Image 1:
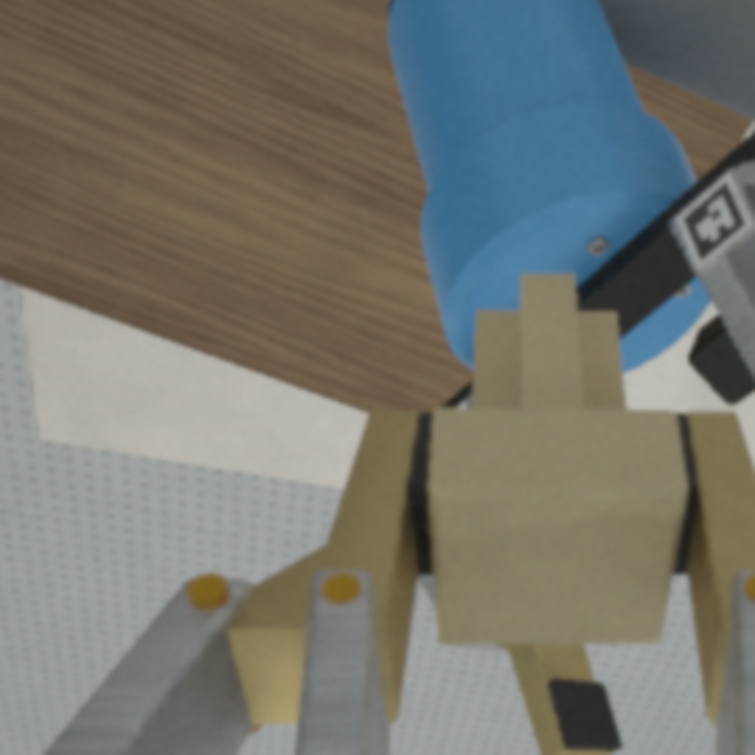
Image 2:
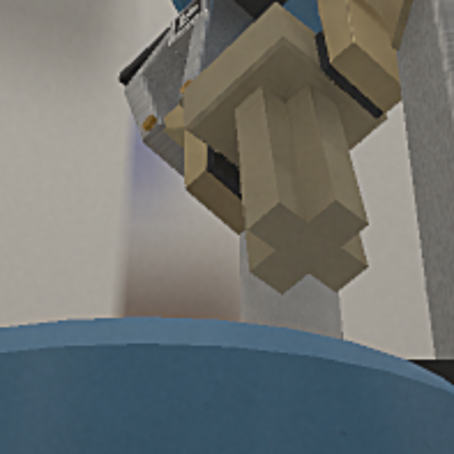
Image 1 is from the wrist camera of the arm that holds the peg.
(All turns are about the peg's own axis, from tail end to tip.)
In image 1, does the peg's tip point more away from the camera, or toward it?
away
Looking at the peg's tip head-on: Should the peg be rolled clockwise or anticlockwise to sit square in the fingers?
clockwise
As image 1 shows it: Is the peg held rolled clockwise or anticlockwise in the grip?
clockwise
